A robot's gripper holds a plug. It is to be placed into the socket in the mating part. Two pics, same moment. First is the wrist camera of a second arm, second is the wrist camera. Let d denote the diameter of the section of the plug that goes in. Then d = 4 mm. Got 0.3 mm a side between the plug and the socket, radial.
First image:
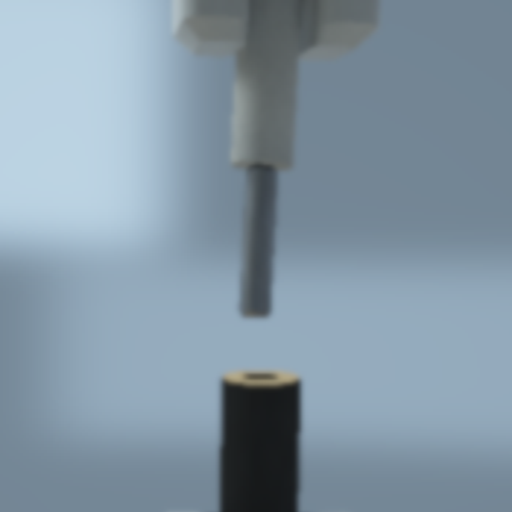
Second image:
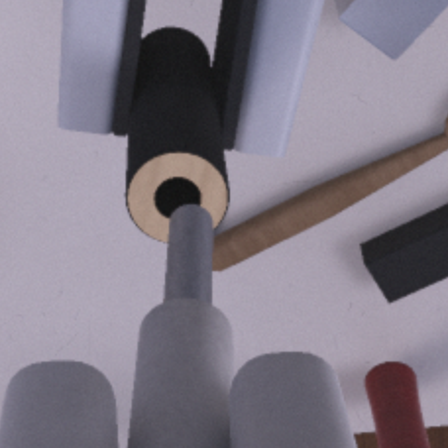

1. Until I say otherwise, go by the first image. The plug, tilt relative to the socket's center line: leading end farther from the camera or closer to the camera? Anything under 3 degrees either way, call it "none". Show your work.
If it were straight, the plug would be seen about 84° from end-on
It's seen about 90° from end-on
Its tail end leans 90 - 84 = 6° farther from the camera, so its leading end points closer to the camera
=> closer

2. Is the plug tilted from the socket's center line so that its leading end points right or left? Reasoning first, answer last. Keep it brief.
Leading end at [254, 317]
30 mm back along its center line: [267, 61]
If it were straight, that would be at [257, 54]
The difference has a component of 9.5 px right
At about 8.58 px/mm, that's 9.5 / 8.58 = 1.1 mm
Its tail end leans asin(1.1 / 30) = 2° that way, so its leading end points left
=> left

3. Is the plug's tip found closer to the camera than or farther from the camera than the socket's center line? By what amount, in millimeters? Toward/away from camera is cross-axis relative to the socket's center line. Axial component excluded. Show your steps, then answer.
The first image: leading end at [254, 317], socket at [261, 377]
The second image: leading end at [191, 219], socket at [177, 198]
Let g be the gap along the axis, d the offset away from the first image's camera, and s the offset to the right in the first image
s ≈ -0.9 mm
In the first image it looks 7.2 mm out along the axis: 0.98 g + 0.18 d = 7.2
In the second image it looks 2.0 mm out along the axis: 0.41 g + 0.89 d - 0.19 s = 2.0
Solving: g = 7.6 mm, d = -1.5 mm
=> closer, 1.5 mm
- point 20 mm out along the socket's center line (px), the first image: [263, 213]
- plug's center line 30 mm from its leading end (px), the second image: [181, 438]
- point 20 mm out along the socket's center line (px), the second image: [182, 297]
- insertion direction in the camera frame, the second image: [-0.03, -0.38, 0.92]
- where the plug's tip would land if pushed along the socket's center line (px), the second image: [189, 186]
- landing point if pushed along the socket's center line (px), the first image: [254, 379]

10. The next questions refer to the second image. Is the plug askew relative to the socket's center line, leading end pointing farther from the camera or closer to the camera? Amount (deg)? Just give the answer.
closer, 6 degrees

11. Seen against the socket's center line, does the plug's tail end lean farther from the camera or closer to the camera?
farther

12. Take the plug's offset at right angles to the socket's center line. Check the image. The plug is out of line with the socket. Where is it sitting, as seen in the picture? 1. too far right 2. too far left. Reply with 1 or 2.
1
